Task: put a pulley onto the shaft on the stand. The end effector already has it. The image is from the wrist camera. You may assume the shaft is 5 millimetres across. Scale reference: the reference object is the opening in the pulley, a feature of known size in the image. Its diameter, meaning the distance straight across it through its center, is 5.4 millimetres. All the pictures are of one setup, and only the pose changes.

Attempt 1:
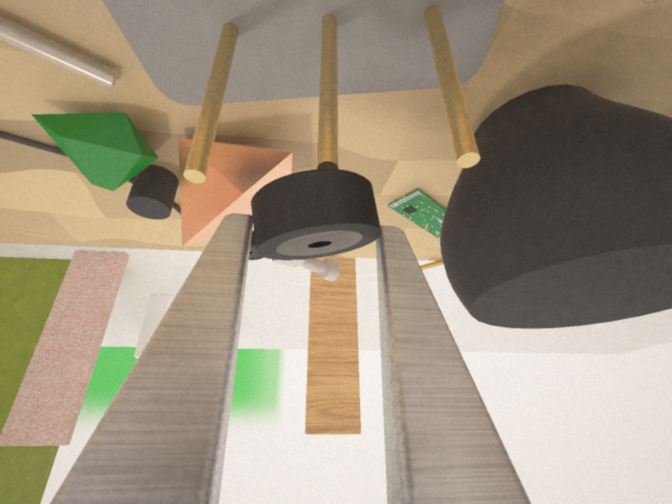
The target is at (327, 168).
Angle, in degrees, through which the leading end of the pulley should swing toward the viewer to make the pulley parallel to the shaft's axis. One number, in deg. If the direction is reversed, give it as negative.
-14

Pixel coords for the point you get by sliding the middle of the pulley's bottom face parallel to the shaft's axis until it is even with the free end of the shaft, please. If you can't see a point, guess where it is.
(313, 168)

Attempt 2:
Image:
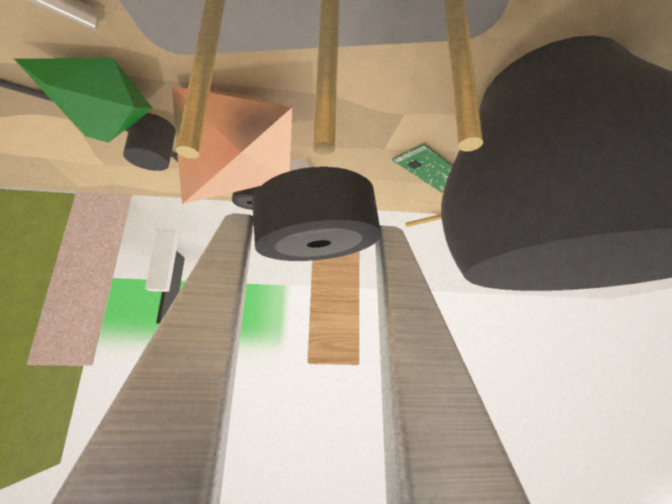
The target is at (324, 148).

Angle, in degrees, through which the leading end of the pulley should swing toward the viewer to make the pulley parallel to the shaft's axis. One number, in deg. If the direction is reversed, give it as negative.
-1

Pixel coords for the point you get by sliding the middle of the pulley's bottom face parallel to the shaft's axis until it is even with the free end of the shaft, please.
(315, 155)

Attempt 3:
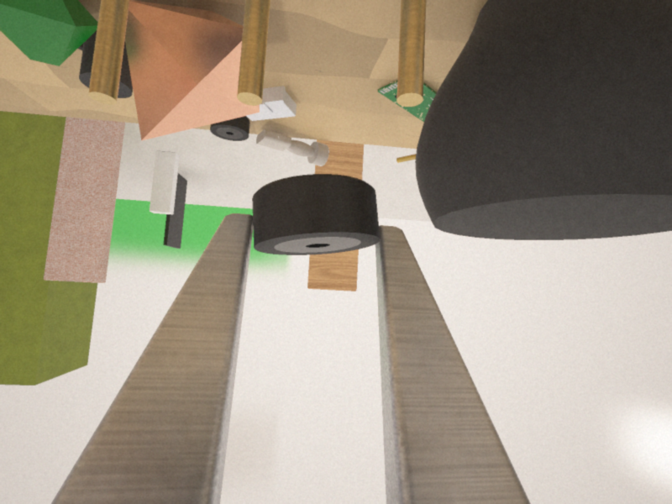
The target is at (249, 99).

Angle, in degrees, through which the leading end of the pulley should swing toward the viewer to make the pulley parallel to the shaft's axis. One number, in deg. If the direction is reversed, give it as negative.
+5

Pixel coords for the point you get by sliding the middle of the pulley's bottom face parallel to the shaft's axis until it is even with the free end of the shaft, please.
(319, 121)

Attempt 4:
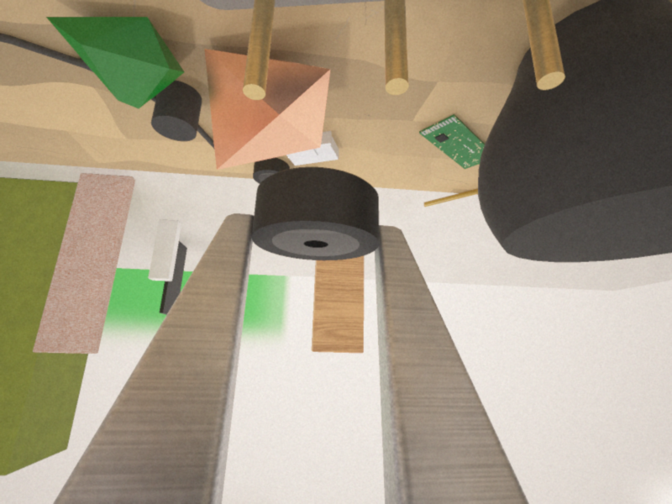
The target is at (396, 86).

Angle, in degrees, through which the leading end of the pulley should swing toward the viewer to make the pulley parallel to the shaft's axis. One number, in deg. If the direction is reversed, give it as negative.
0

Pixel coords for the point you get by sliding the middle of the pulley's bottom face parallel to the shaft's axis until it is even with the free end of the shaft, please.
(322, 110)

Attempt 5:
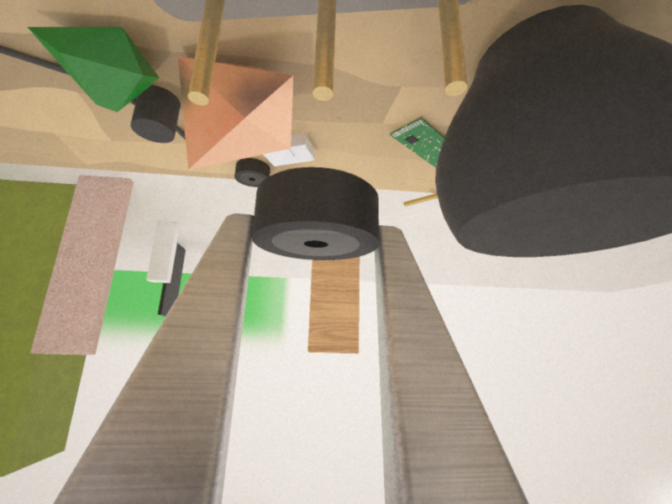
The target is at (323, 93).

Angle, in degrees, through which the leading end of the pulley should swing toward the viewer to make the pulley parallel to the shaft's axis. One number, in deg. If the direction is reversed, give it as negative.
0

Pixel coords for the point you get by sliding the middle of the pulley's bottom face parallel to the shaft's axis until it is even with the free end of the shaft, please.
(323, 93)
